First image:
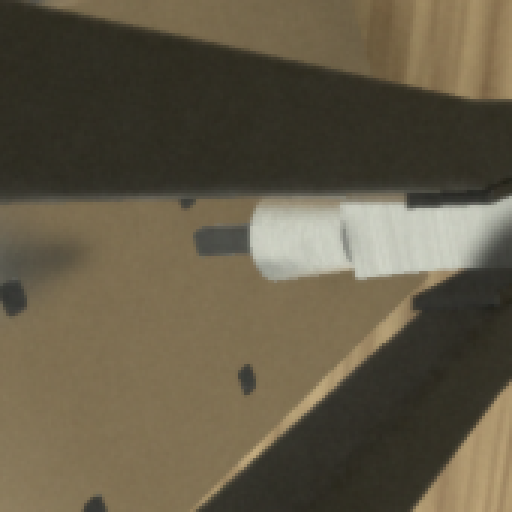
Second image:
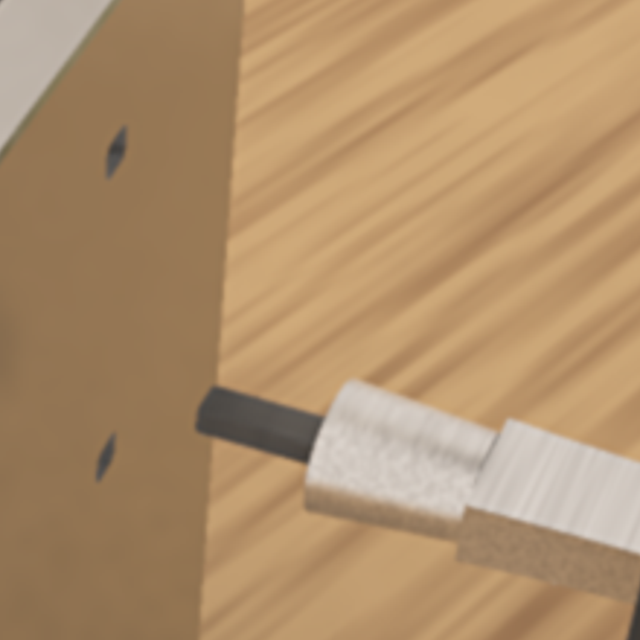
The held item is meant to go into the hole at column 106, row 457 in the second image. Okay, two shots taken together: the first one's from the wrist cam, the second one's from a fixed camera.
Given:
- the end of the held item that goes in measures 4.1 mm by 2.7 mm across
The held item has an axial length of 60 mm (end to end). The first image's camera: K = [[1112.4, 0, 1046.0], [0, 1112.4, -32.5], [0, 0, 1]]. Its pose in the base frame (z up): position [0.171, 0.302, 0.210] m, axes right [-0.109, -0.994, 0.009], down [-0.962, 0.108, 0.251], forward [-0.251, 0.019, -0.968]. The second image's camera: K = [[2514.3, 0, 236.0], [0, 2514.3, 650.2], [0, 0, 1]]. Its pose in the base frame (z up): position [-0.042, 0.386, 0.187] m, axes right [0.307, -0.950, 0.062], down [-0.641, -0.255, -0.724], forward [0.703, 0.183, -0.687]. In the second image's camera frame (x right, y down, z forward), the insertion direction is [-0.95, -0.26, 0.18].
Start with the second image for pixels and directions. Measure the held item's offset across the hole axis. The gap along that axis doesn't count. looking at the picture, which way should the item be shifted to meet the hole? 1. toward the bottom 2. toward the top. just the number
1
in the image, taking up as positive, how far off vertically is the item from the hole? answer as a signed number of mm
+6 mm
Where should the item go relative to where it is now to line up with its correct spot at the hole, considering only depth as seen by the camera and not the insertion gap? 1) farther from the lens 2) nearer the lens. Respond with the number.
1
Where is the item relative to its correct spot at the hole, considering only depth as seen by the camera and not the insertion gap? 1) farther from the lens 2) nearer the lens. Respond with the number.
2
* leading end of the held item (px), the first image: [201, 241]
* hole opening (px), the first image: [185, 193]
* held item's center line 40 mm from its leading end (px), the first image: [481, 226]
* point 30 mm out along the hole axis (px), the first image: [380, 173]
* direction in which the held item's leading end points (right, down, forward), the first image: [-1.00, 0.06, 0.00]
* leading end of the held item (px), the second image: [204, 408]
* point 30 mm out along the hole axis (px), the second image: [458, 547]
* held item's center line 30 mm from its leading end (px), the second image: [575, 515]
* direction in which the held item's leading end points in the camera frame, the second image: [-0.93, -0.29, 0.22]
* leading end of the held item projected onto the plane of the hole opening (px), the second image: [94, 380]
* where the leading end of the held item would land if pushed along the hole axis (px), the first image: [139, 247]
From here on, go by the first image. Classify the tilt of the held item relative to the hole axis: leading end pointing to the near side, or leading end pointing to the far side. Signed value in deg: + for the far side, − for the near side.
-1
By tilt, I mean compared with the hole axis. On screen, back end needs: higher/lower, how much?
Higher, 3°
